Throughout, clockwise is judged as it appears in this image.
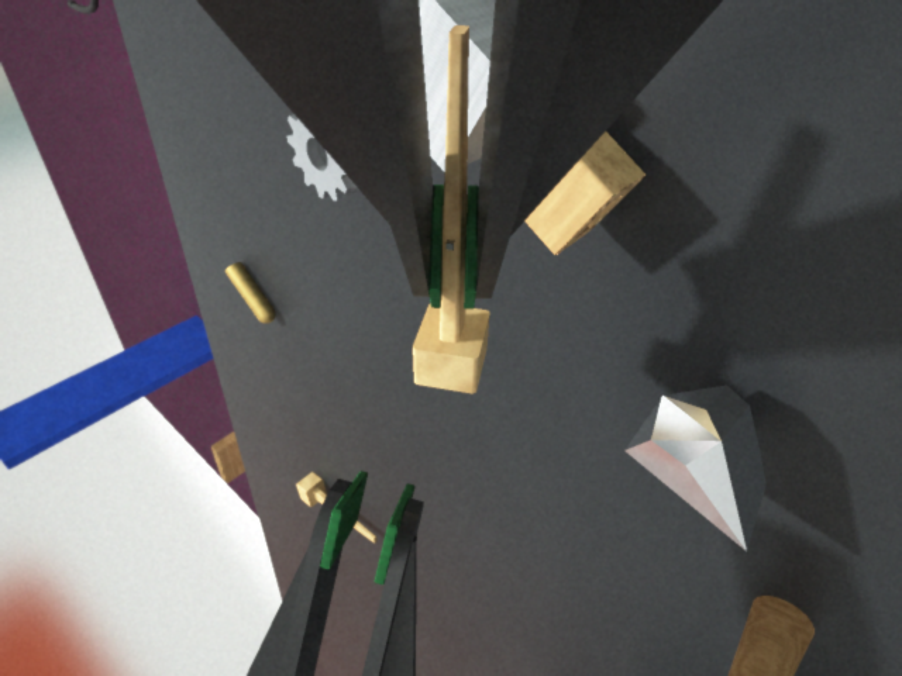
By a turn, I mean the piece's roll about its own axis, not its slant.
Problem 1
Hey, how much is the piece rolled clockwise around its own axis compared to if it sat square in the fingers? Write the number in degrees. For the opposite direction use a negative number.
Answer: 10
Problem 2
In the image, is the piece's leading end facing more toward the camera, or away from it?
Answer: away
